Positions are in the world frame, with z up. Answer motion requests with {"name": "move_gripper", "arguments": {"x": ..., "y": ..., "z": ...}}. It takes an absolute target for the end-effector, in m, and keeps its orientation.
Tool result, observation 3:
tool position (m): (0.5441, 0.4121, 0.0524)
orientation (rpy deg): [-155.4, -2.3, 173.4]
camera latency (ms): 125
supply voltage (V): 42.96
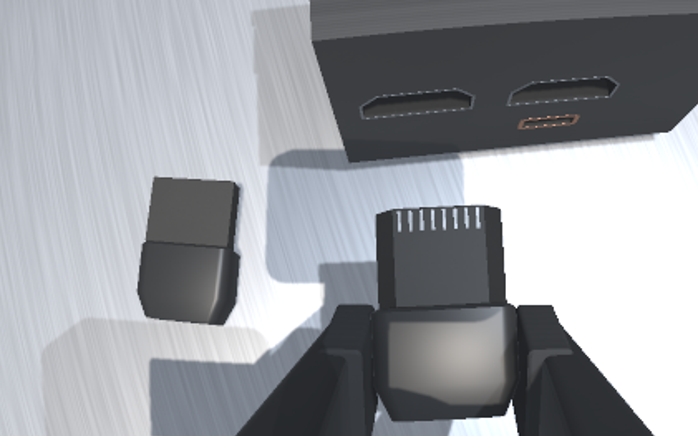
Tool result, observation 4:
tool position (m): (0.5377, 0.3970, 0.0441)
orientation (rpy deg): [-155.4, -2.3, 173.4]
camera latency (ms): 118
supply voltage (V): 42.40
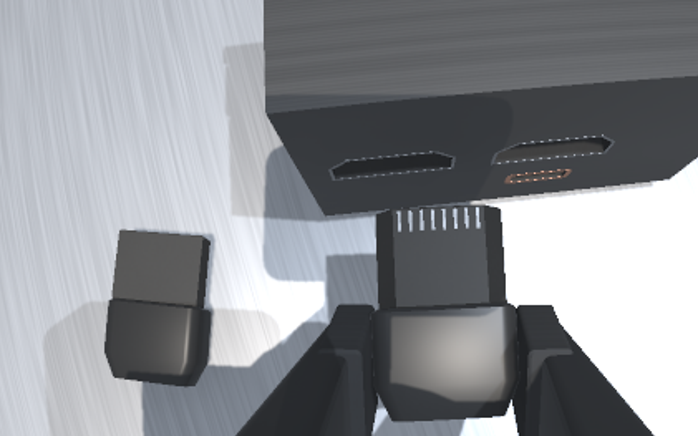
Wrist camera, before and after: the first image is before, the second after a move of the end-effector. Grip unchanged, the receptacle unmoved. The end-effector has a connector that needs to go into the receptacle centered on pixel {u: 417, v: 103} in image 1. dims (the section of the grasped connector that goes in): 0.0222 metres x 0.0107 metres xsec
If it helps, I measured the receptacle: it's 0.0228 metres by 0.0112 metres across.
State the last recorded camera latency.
118 ms

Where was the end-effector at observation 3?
(0.5441, 0.4121, 0.0524)
